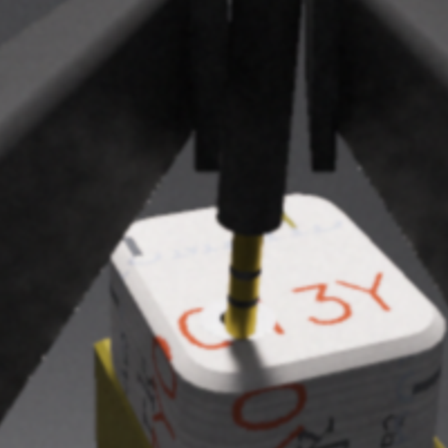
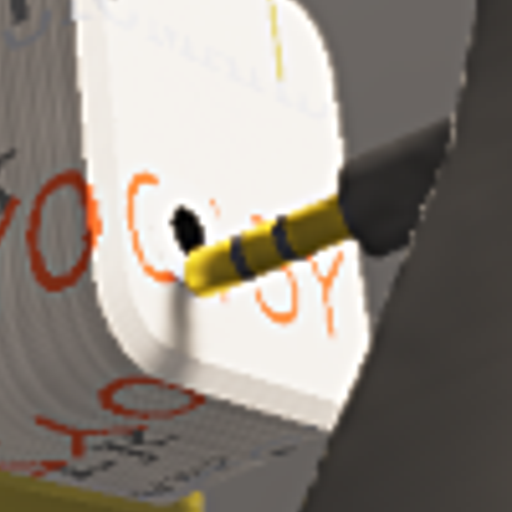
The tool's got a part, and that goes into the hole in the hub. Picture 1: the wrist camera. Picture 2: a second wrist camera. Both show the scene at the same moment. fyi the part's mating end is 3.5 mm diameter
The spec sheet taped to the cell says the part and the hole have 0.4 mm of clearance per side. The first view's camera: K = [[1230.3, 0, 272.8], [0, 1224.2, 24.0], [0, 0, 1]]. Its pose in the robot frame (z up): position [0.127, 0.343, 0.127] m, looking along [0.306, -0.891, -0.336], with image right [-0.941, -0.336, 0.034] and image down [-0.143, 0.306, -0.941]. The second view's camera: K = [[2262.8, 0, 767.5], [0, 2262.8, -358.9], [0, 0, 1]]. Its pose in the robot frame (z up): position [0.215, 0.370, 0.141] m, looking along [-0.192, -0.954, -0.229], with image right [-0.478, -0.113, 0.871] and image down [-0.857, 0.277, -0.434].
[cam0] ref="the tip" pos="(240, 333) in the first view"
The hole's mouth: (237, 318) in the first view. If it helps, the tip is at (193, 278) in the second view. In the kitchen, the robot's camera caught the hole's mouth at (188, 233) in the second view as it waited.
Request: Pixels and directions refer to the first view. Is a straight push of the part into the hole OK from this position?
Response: No. Tilt the part's tail end 2° left, pivoting on its tip. Shift the part 4 mm away from the camera. Then guide it straight in.
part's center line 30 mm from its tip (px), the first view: (260, 78)
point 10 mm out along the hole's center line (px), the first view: (240, 240)
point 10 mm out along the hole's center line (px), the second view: (303, 180)
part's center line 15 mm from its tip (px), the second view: (377, 202)
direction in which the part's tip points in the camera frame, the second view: [-0.89, 0.40, 0.21]
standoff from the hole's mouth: 1 mm
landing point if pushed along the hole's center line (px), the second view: (181, 283)
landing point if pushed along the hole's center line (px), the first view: (239, 341)
